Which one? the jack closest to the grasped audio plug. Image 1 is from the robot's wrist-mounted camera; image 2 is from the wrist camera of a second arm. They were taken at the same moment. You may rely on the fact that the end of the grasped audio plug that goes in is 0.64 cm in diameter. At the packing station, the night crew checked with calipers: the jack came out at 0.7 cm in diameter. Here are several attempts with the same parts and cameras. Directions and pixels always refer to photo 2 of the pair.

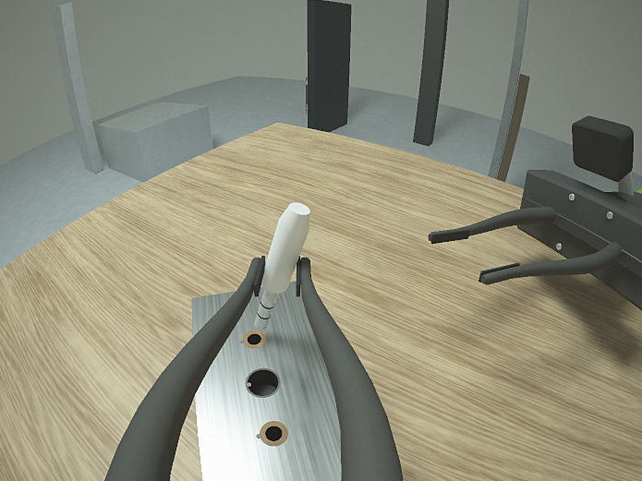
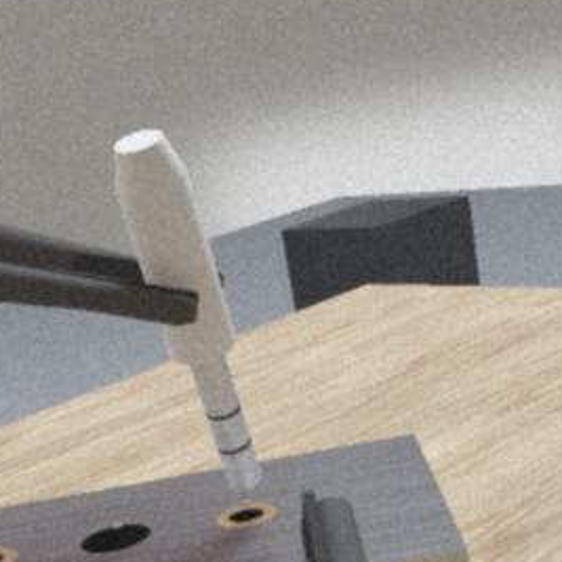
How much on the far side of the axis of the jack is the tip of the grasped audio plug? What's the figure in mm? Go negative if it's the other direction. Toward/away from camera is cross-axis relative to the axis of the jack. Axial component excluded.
-4

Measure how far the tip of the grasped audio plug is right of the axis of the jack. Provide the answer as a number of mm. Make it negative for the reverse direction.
1

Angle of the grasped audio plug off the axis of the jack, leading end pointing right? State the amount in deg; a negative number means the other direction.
5

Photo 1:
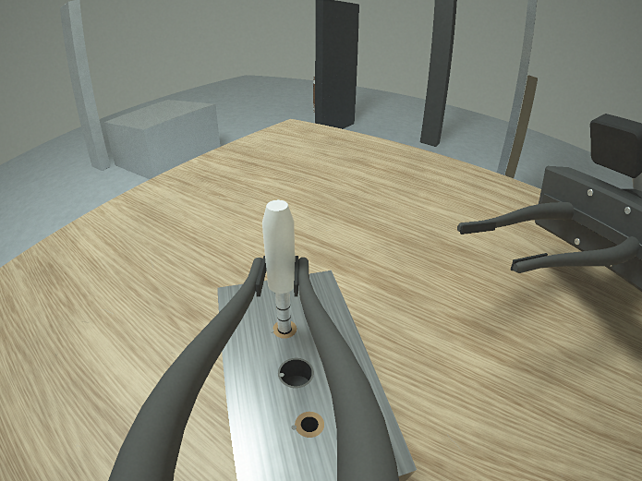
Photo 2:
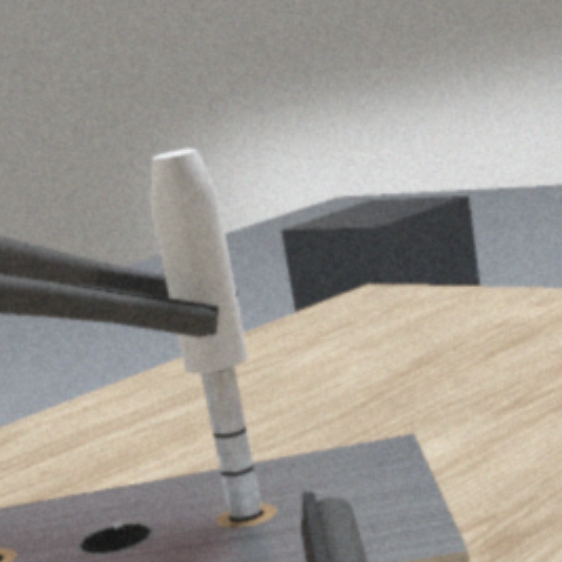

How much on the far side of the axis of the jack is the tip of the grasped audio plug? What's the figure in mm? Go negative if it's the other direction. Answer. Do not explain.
0

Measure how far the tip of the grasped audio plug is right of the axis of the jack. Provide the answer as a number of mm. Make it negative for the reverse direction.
0

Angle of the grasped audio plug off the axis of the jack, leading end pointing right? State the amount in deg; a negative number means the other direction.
0

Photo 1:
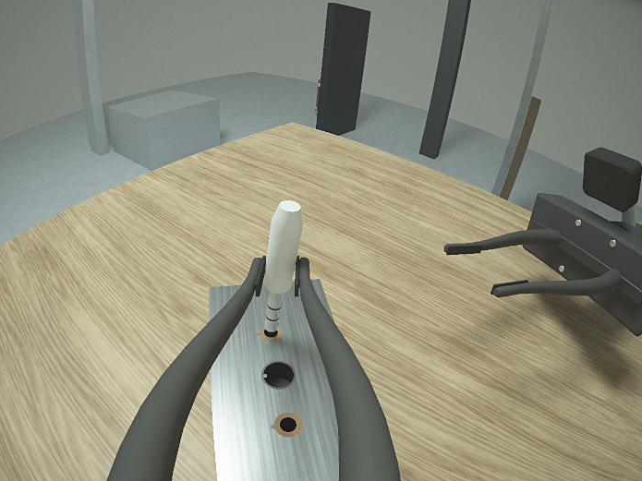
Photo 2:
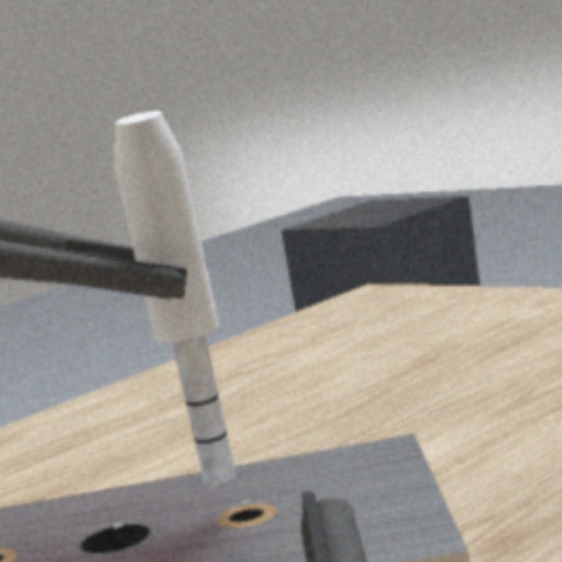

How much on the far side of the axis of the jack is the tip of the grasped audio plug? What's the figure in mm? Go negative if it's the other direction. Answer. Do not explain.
1

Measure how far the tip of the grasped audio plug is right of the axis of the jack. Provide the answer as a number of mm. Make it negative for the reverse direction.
-3

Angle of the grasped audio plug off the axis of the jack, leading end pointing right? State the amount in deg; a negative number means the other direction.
1
